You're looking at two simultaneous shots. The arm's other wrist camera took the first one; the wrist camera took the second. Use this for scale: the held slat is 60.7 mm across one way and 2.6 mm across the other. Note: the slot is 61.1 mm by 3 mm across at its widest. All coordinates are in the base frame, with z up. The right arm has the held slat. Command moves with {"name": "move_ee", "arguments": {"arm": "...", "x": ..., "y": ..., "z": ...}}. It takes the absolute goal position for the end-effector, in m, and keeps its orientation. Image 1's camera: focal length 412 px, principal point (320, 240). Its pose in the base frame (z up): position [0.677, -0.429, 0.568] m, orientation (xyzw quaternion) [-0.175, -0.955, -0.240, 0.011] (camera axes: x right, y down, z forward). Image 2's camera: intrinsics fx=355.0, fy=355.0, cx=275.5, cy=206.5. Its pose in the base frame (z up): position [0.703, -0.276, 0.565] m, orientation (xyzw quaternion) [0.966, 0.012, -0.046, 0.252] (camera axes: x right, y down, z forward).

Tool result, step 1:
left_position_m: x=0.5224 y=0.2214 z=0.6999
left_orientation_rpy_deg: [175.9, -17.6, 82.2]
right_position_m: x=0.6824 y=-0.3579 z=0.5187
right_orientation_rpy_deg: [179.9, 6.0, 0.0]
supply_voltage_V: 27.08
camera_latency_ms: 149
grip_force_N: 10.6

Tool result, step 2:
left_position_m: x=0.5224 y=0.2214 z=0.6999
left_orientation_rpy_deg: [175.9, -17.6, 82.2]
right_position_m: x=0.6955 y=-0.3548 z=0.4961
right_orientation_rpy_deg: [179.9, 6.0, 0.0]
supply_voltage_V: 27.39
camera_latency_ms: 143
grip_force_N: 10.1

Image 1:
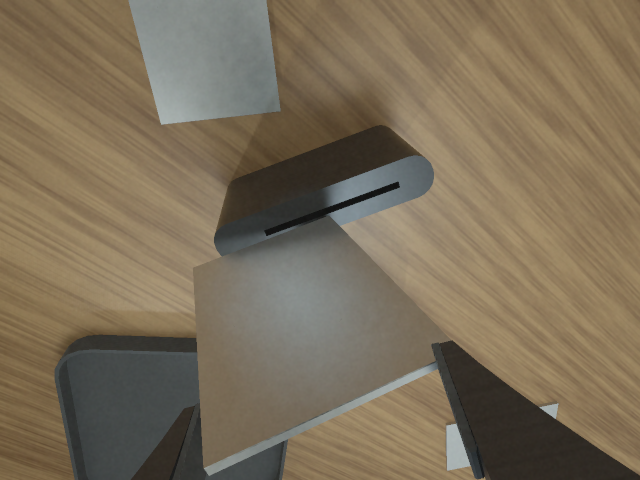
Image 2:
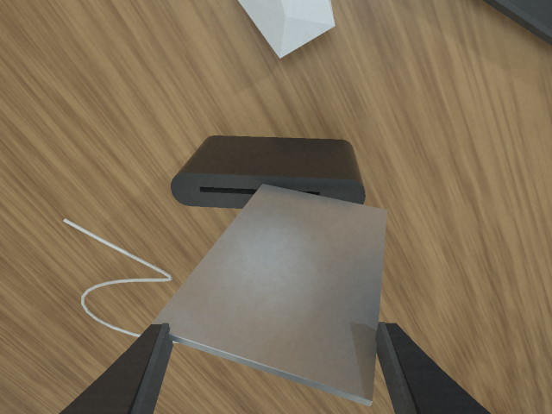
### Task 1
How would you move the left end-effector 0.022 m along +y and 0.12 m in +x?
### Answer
{"name": "move_ee", "arguments": {"arm": "left", "x": 0.6424, "y": 0.2434, "z": 0.6999}}
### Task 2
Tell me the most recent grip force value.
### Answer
10.1 N
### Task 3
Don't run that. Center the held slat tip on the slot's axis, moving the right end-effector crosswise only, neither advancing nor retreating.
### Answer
{"name": "move_ee", "arguments": {"arm": "right", "x": 0.6639, "y": -0.3561, "z": 0.4961}}
